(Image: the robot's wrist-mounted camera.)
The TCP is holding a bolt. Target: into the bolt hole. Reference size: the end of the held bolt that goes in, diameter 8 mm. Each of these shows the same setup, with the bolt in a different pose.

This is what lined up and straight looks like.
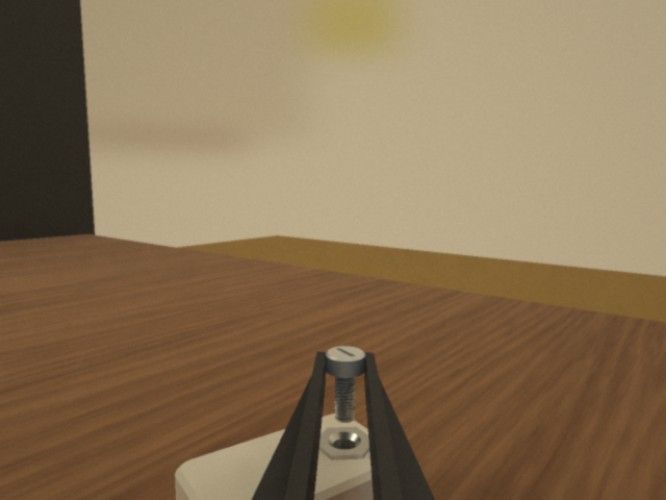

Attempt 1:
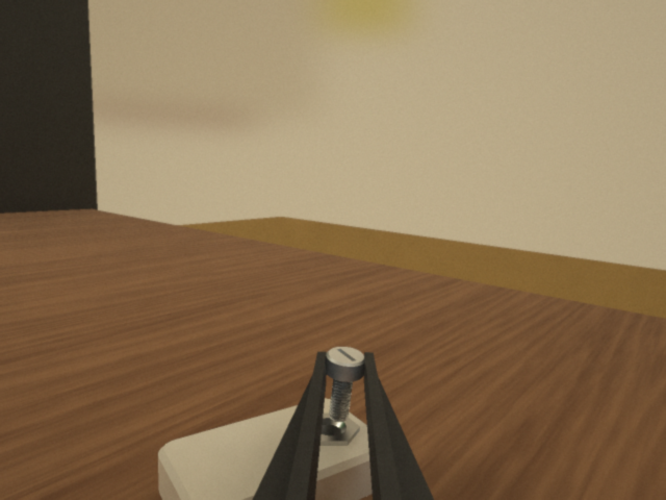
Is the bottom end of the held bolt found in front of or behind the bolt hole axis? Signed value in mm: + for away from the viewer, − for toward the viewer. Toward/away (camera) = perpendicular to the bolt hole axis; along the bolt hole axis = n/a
2

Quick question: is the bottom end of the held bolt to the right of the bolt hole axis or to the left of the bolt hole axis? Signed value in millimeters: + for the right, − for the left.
3
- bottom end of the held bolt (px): [338, 416]
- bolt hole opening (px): [329, 426]
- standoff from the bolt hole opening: 3 mm

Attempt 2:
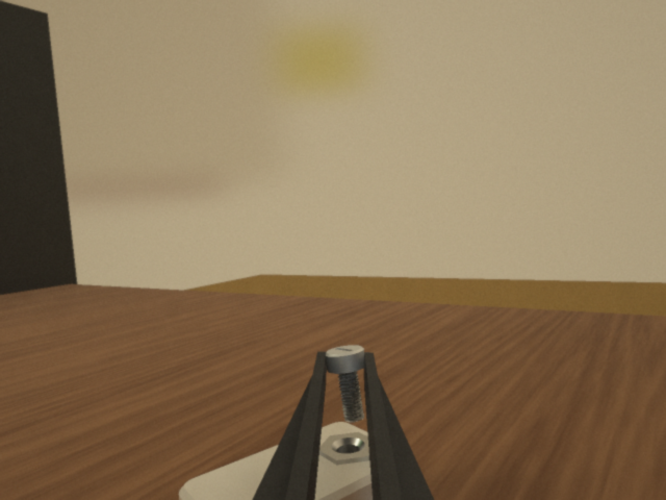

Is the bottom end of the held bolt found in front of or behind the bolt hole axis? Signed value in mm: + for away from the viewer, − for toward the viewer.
-2

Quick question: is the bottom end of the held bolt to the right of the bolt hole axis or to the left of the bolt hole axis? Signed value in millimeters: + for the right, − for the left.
3
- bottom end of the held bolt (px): [354, 418]
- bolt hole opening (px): [348, 445]
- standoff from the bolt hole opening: 11 mm

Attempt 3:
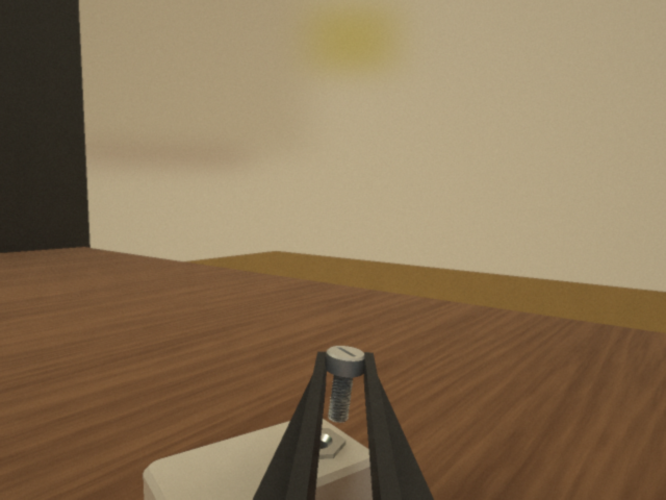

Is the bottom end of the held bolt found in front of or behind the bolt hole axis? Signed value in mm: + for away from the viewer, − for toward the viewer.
0

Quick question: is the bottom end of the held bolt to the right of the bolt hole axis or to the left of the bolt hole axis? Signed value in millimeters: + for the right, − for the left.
9
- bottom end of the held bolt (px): [337, 418]
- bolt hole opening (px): [315, 440]
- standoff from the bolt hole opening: 9 mm

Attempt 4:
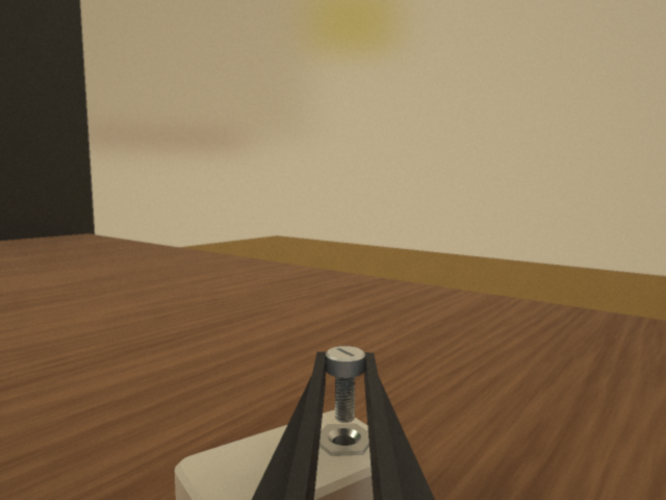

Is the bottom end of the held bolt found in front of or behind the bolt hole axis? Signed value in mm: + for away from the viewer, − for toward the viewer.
0

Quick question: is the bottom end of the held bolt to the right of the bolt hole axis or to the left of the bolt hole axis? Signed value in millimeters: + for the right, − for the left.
0
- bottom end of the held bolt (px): [344, 418]
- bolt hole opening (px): [344, 436]
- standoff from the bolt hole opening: 8 mm

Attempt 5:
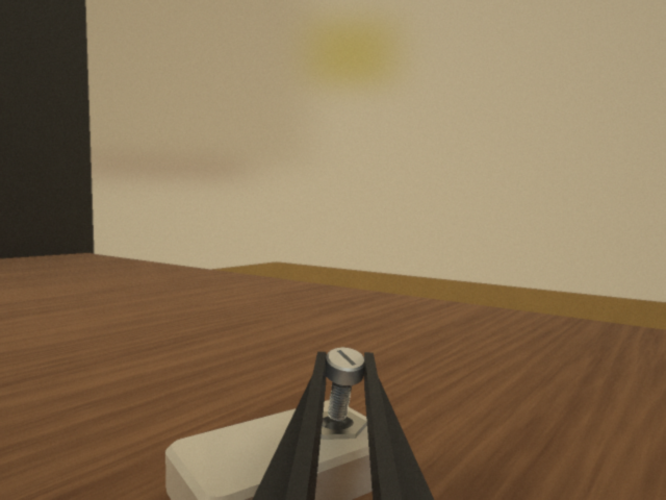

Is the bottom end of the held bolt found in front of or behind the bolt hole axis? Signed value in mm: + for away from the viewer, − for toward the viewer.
4

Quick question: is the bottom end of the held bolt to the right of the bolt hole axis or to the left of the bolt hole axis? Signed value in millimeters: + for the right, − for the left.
0
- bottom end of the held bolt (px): [337, 414]
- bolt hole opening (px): [336, 422]
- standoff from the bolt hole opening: 1 mm

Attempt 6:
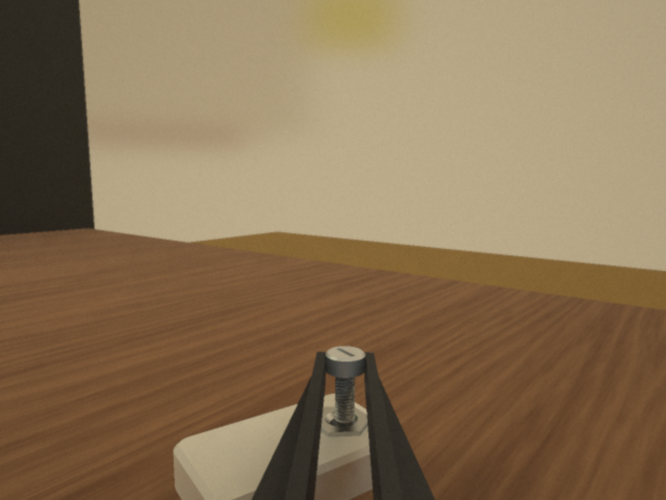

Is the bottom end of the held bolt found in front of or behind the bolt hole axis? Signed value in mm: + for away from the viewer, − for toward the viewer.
-3

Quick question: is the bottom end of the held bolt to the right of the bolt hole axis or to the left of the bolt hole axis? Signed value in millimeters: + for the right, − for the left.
1
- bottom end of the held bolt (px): [344, 418]
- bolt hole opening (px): [341, 418]
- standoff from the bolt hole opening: 1 mm

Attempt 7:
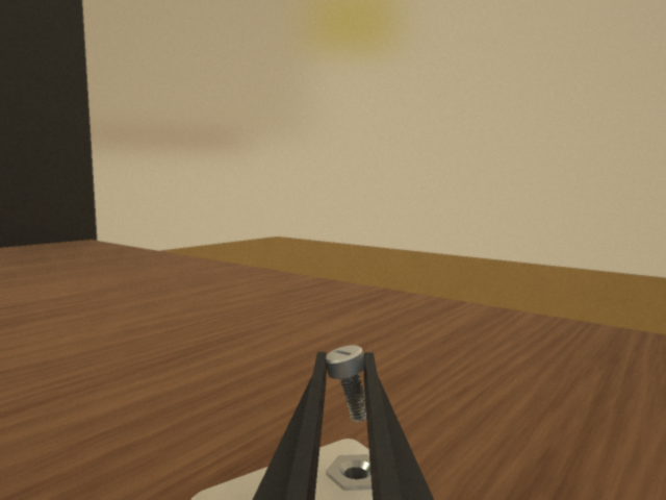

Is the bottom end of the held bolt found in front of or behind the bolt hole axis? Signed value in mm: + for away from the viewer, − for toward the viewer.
1

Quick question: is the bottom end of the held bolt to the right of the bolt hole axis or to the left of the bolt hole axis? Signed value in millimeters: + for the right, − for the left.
2
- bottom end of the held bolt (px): [361, 417]
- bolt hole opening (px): [356, 469]
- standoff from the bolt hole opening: 22 mm
